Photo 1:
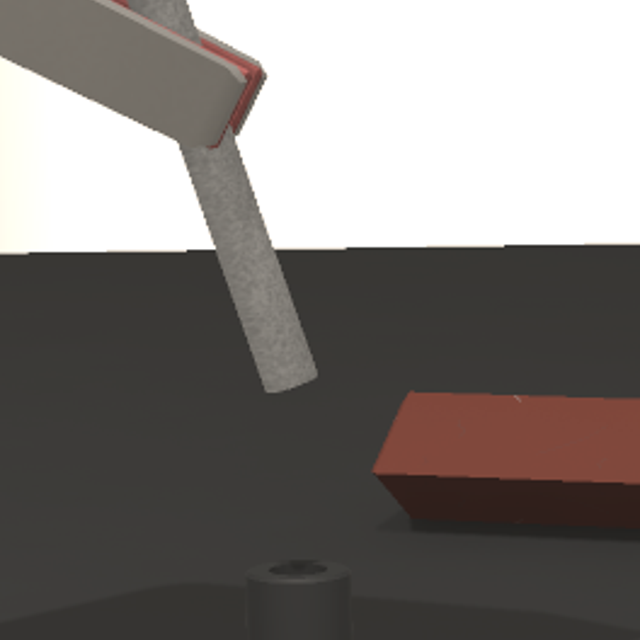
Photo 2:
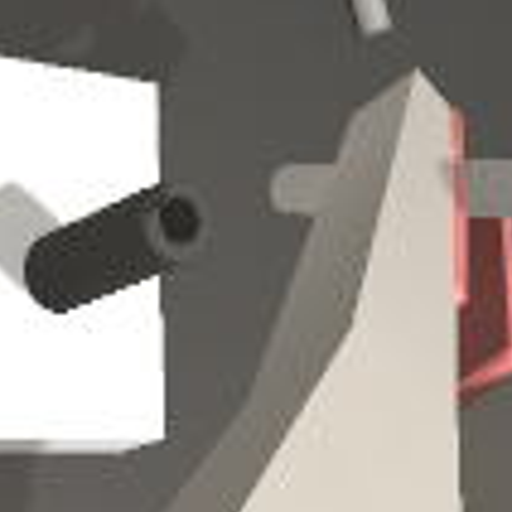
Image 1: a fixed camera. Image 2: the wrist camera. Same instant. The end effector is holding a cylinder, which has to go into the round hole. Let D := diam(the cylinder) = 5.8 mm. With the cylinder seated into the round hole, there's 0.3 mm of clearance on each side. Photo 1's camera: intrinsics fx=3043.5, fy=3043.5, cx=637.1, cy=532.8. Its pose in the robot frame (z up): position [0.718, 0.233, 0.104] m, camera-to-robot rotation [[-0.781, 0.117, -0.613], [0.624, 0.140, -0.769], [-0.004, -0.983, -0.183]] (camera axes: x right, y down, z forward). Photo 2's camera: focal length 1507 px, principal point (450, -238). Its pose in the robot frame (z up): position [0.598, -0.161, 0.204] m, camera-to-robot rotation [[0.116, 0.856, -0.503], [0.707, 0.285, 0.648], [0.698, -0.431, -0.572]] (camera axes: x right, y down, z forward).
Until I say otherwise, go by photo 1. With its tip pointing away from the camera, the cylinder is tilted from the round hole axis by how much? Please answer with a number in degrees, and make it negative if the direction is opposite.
1
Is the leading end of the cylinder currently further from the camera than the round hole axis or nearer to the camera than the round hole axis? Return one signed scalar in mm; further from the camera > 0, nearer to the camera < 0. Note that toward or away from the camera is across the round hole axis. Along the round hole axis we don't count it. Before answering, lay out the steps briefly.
Photo 1: tip at (292, 383), round hole at (298, 569)
Photo 2: tip at (290, 189), round hole at (179, 220)
Let g be the gap along the axis, d the offset away from photo 1's camera, and s the offset to the right in photo 1
s ≈ -0.1 mm
In photo 1 it looks 19.7 mm out along the axis: 0.98 g + 0.19 d = 19.7
In photo 2 it looks 1.9 mm across the axis (down is positive): -0.82 d - 0.57 s = 1.9
Solving: g = 20.5 mm, d = -2.2 mm
Final answer: -2.2
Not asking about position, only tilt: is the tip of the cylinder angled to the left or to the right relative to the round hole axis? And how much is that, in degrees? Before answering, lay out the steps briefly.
Tip at (292, 383)
30 mm back along its center line: (196, 113)
If it were straight, that would be at (284, 97)
The difference has a component of 88.6 px to the left
At about 9.69 px/mm, that's 88.6 / 9.69 = 9.1 mm
Its tail end leans asin(9.1 / 30) = 18° that way, so its tip points to the right
Final answer: 18° right
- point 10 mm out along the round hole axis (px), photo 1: (295, 478)
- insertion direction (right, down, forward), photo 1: [0.00, 0.98, 0.18]
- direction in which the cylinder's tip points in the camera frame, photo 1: [0.30, 0.92, 0.23]
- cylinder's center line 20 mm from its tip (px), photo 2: (380, 189)
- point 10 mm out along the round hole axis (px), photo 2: (226, 199)
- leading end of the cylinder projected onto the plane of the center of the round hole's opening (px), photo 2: (191, 231)
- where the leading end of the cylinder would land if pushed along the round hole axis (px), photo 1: (296, 573)
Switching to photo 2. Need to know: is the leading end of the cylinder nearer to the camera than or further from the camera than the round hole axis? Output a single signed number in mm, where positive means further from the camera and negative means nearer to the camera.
1.1
